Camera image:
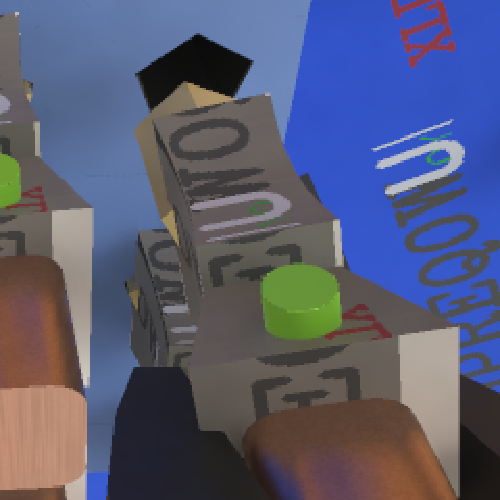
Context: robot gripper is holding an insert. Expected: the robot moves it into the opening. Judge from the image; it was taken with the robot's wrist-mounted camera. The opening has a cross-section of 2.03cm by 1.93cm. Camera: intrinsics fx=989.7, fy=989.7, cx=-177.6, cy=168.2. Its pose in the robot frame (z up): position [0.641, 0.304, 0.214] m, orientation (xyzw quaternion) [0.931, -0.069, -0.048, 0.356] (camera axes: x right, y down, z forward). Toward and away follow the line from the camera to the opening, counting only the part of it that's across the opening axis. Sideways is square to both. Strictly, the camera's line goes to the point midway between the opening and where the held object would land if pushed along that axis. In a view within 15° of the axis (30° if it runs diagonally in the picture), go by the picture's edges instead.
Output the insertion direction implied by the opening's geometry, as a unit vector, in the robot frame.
[0.00, 0.00, -1.00]

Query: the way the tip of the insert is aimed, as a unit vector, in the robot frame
[0.04, -0.15, -0.99]

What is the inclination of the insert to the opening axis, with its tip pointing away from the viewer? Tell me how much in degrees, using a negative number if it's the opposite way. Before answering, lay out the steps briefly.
If it were straight, the insert would be seen about 43° from end-on
It's seen about 34° from end-on
Its back end leans 43 - 34 = 9° toward the viewer, so its tip points away from the viewer
Answer: +9

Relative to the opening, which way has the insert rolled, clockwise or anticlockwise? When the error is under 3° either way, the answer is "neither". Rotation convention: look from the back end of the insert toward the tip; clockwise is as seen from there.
Anticlockwise
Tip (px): [191, 124]
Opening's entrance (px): [192, 82]
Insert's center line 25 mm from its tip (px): [223, 206]
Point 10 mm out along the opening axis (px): [205, 116]
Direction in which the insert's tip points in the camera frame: [0.10, -0.56, 0.82]

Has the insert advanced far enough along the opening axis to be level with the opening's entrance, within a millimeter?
No
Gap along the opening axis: 11.6 mm
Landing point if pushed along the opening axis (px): [176, 84]
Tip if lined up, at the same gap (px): [208, 121]
